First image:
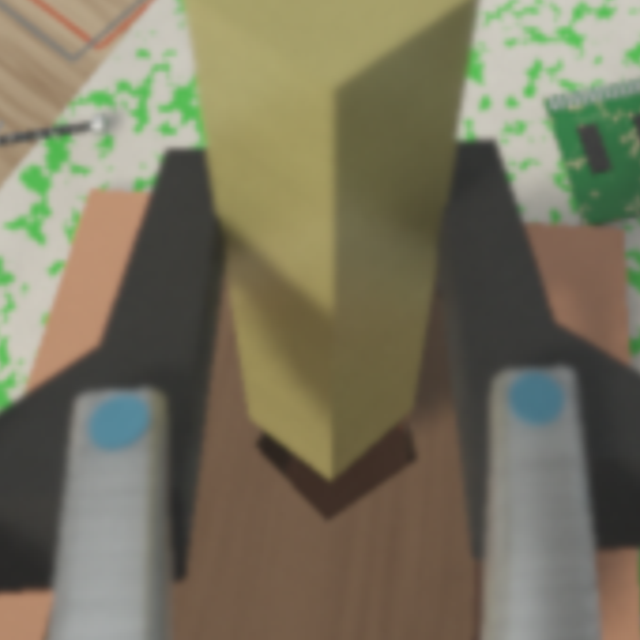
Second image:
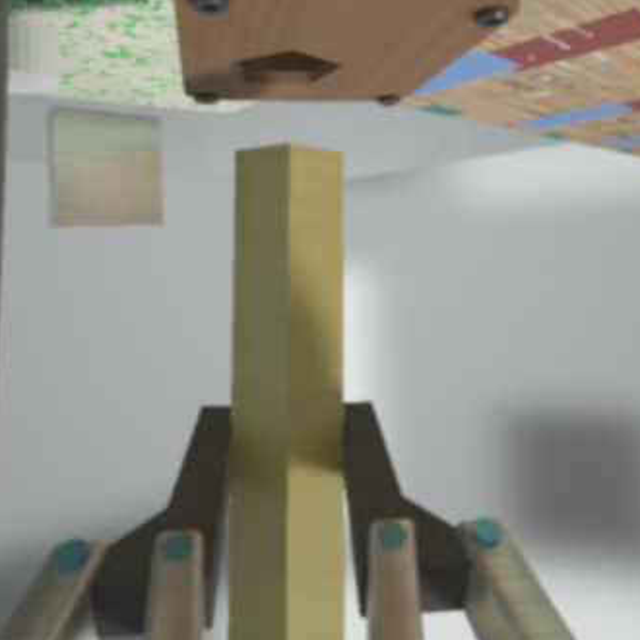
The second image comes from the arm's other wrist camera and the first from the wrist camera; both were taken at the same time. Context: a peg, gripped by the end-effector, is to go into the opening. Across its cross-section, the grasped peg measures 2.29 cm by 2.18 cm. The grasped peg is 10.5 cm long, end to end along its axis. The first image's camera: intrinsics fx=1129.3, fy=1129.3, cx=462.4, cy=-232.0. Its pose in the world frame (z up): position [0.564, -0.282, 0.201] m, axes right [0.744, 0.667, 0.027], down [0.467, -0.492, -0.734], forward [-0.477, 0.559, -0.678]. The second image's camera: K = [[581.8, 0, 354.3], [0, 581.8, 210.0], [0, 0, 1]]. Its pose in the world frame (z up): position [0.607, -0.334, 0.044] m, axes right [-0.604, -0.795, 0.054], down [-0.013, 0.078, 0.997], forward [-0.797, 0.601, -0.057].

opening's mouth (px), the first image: x=340, y=423
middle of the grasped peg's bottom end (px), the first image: x=332, y=384
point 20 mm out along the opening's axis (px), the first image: x=333, y=375
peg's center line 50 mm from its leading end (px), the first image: x=332, y=240
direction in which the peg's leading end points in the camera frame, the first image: [-0.08, 0.71, 0.70]
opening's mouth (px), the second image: x=284, y=69
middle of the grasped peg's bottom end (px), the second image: x=289, y=154
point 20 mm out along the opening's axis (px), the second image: x=288, y=159
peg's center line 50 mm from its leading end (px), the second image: x=288, y=388
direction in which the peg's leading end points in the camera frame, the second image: [-0.01, -0.99, 0.10]
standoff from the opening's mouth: 19.1 mm
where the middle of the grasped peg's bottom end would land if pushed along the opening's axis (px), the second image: x=285, y=68
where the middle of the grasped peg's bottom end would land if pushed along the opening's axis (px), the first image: x=338, y=429
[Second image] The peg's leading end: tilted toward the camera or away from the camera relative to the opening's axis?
away
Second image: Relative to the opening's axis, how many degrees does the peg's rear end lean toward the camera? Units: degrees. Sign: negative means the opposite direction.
+2.2
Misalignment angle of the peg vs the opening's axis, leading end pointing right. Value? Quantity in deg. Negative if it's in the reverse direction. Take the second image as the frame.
+3.1
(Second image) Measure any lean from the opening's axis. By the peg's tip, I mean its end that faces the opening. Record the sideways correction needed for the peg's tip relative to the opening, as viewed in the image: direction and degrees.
Left, 3.1°
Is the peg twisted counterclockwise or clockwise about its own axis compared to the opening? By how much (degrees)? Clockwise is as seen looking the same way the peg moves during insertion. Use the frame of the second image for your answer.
counterclockwise, 8.2 degrees
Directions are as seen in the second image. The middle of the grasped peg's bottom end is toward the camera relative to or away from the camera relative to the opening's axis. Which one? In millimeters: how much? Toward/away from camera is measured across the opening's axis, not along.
toward, 0.9 mm
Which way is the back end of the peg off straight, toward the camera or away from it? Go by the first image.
Toward the camera, by 2.6°.
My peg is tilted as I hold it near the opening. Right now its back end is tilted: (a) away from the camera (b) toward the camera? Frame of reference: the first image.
b
